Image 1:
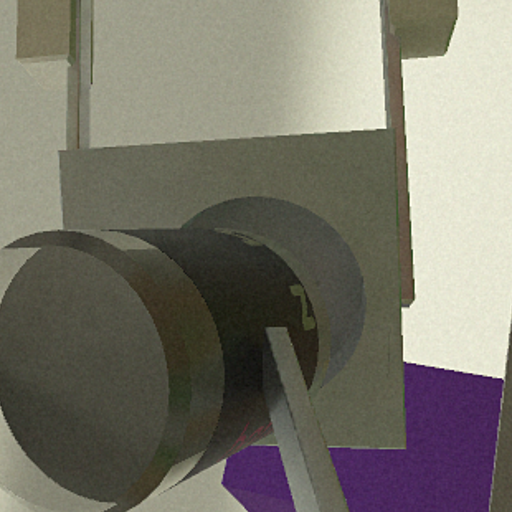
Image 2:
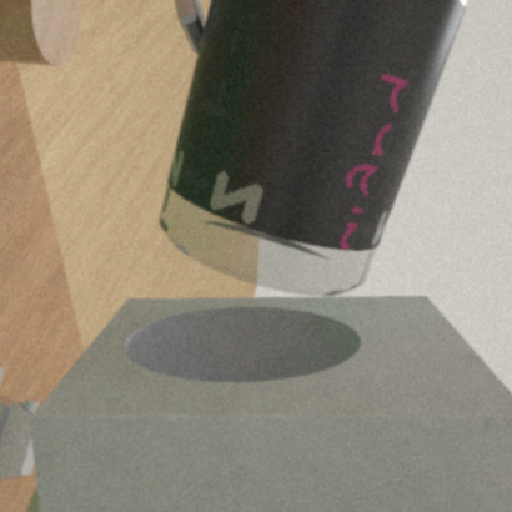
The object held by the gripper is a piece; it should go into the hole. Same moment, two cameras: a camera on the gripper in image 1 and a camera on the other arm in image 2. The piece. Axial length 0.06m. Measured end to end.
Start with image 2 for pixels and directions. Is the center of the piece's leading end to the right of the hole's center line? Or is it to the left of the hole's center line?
right
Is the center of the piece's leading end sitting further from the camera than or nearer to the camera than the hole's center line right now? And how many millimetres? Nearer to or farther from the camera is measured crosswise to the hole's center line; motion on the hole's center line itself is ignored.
further, 3.2 mm
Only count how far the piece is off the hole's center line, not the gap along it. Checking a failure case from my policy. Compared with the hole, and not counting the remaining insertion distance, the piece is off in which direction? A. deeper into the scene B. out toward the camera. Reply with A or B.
A
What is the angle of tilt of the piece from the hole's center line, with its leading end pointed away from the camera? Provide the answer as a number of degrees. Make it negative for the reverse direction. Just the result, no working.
5.8
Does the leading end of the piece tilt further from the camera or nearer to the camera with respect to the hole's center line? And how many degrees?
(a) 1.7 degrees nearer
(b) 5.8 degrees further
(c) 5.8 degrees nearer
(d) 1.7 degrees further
b
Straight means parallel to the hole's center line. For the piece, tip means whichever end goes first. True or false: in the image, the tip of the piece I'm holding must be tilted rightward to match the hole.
True
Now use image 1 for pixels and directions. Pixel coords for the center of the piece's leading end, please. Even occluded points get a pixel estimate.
(231, 332)
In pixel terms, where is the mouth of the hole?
(255, 301)
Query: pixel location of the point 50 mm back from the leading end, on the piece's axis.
(91, 367)
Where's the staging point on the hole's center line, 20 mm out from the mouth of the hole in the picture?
(246, 319)
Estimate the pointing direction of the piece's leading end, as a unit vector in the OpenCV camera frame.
[0.55, 0.00, 0.83]
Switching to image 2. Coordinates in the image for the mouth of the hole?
(242, 338)
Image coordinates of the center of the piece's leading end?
(260, 254)
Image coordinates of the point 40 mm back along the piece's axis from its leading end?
(328, 29)
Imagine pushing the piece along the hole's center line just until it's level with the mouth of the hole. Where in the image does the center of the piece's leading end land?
(261, 332)
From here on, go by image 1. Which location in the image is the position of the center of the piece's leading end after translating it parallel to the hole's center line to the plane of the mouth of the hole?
(239, 318)
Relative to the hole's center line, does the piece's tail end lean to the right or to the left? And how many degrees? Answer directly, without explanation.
left, 17.5 degrees
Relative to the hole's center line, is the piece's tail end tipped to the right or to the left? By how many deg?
left, 17.5 degrees
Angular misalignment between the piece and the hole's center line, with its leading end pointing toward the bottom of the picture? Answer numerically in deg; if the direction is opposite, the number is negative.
3.9
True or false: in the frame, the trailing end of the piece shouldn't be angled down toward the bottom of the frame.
False
